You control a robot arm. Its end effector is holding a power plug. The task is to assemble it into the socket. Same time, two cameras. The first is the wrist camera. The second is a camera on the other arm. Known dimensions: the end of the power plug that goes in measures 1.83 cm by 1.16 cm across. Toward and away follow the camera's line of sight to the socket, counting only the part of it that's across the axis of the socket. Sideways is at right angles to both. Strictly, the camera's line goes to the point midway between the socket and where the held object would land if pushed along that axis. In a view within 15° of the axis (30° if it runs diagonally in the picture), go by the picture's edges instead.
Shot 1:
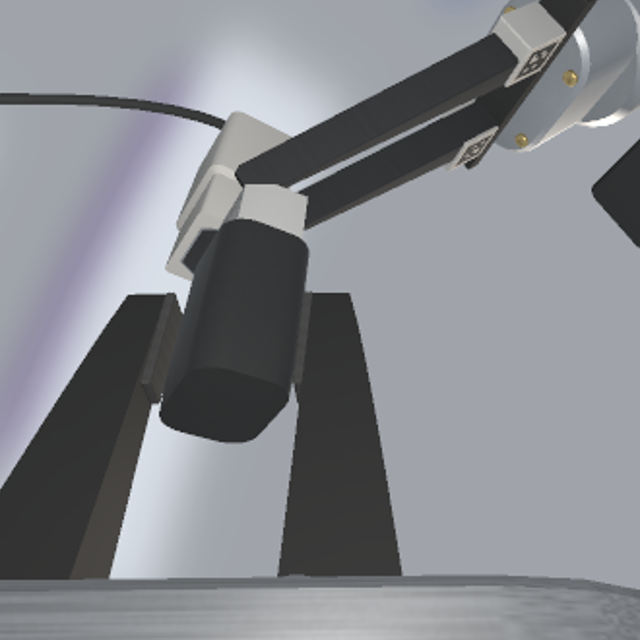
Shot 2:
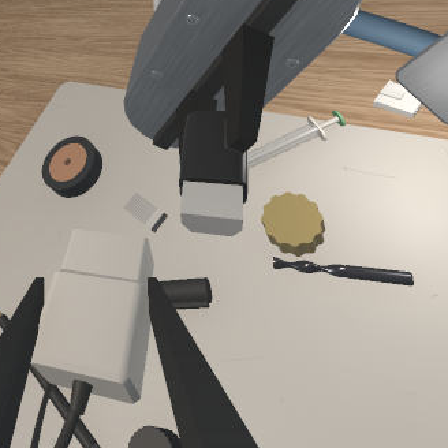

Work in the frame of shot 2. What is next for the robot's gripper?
Swing the power plug's rear end 3° farther from the camera, pivoting on its tip. Shift the power plug 28.4 mm left and 5.6 mm farther from the camera. Then slide it straight in.
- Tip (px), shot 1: [261, 214]
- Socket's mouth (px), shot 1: [216, 256]
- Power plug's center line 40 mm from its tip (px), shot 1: [224, 398]
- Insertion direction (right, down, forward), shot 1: [0.04, -0.65, 0.76]
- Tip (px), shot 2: [211, 225]
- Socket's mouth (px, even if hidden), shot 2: [114, 247]
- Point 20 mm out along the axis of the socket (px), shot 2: [126, 194]
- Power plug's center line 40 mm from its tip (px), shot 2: [215, 128]
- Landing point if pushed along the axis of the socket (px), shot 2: [209, 258]
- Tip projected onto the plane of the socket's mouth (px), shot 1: [271, 178]
